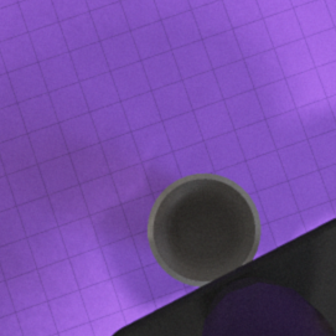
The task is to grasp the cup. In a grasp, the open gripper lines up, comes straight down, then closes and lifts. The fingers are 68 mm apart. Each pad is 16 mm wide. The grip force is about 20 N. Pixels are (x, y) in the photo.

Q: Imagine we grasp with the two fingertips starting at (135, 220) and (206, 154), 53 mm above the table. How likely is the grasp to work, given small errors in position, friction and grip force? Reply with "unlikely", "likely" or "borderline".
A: unlikely
